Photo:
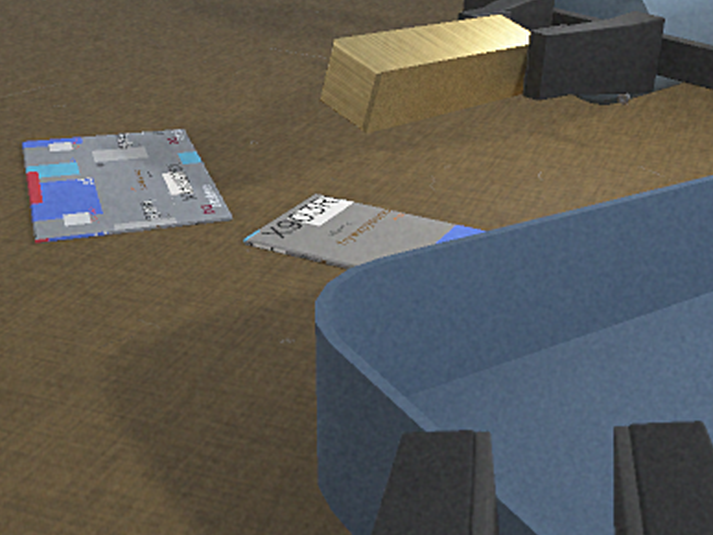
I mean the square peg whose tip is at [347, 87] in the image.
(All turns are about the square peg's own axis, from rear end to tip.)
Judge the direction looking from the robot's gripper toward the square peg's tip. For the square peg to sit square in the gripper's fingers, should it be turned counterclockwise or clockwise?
clockwise
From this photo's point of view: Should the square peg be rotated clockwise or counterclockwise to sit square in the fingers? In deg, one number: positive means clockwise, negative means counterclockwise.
-15
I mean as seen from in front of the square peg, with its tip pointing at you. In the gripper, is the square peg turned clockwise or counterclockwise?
clockwise
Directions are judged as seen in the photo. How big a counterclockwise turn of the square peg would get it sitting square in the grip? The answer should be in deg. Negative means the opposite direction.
15
